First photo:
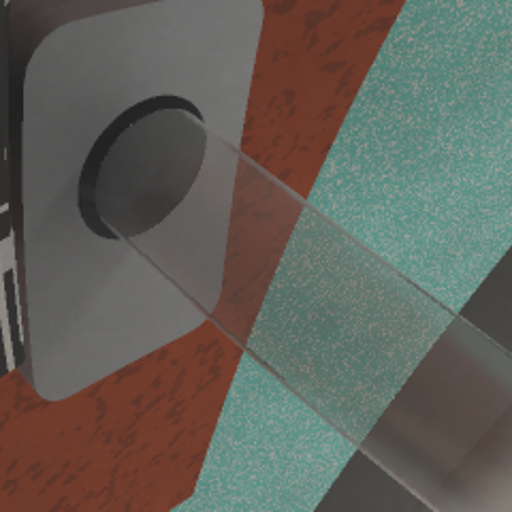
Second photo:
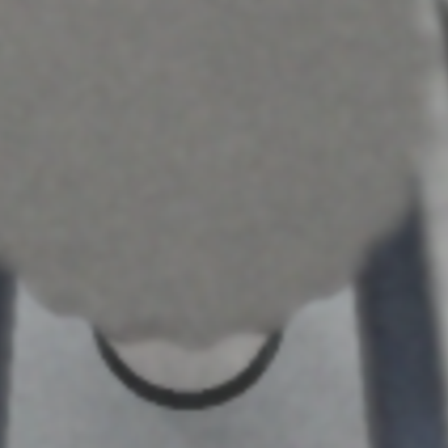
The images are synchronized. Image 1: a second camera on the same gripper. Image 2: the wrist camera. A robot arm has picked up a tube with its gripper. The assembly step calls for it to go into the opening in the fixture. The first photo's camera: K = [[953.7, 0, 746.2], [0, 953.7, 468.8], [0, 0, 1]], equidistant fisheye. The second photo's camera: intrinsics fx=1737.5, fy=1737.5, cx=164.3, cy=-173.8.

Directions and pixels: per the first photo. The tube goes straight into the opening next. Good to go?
Yes. It's lined up and straight, so slide it straight in.
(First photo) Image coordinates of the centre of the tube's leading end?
(147, 168)
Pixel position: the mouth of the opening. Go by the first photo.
(143, 168)
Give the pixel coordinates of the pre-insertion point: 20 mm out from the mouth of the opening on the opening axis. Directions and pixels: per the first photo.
(247, 256)
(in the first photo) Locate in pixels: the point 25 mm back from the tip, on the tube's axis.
(281, 279)
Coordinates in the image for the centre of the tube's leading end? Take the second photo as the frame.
(187, 302)
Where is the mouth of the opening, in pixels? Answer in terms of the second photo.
(188, 306)
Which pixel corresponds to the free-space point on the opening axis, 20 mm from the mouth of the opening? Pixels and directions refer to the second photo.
(187, 286)
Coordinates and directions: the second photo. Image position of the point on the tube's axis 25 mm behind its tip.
(186, 274)
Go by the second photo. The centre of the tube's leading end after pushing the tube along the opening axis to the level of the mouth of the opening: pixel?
(187, 302)
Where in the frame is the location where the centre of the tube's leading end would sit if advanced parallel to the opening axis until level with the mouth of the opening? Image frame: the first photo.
(146, 167)
